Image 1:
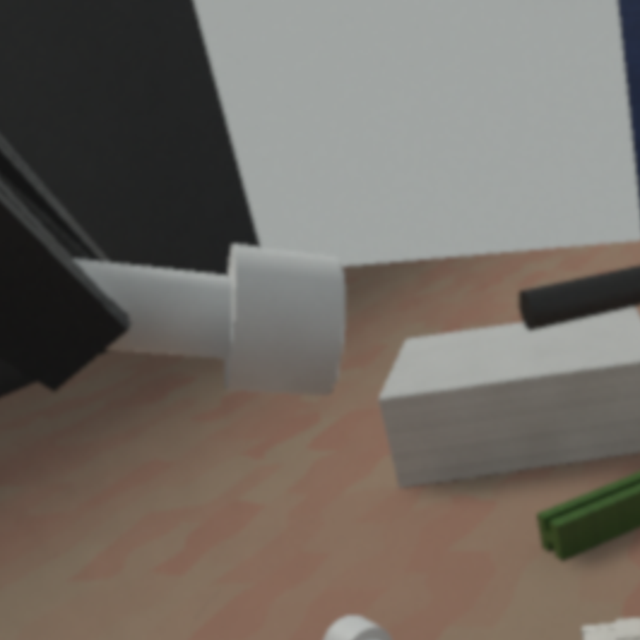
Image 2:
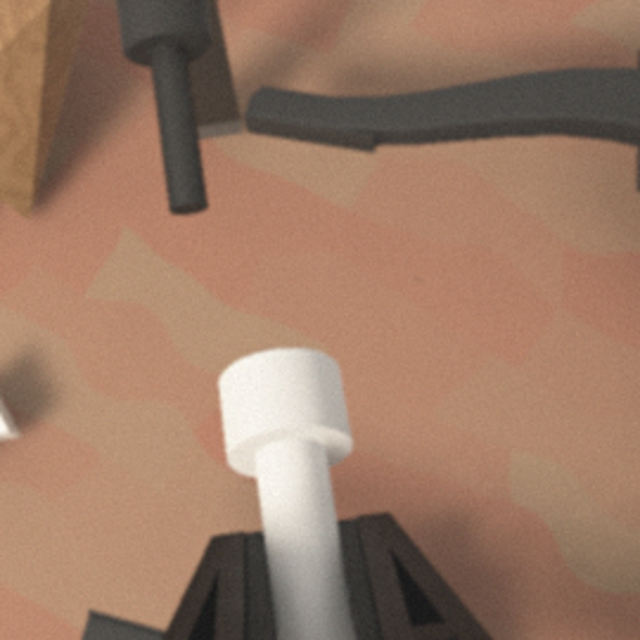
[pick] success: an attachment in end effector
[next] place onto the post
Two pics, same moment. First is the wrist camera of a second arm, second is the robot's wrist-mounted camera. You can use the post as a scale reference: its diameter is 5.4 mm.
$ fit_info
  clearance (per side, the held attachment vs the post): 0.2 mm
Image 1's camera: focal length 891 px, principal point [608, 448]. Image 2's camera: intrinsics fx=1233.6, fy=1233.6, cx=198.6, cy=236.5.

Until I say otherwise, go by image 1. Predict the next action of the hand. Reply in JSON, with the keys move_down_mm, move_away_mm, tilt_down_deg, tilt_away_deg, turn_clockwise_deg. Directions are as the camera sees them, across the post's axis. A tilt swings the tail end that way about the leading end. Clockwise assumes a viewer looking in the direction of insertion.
{"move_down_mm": 2.9, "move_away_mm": 9.8, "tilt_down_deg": 18, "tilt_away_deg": 4, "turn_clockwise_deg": 0}

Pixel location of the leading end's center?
[333, 327]

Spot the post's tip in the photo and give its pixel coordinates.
[525, 310]

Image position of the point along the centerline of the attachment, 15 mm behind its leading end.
[181, 313]

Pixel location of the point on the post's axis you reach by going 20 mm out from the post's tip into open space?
[372, 345]

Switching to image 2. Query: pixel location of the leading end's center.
[279, 376]

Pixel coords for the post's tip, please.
[188, 209]

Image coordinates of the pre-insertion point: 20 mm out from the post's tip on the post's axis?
[208, 355]

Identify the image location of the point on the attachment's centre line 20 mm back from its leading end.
[300, 529]

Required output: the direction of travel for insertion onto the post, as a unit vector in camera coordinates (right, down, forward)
[-0.13, -0.96, 0.27]

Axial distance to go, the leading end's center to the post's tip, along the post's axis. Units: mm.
25 mm

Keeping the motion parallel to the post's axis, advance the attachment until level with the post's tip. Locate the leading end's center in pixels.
[251, 188]

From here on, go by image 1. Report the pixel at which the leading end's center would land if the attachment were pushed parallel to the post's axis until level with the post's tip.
[543, 282]

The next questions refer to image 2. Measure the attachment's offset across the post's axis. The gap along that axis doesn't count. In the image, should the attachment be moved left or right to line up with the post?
Left

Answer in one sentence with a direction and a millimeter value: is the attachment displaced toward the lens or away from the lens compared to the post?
It is displaced 5 mm toward the lens.

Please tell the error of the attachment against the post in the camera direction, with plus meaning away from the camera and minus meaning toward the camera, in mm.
-5 mm
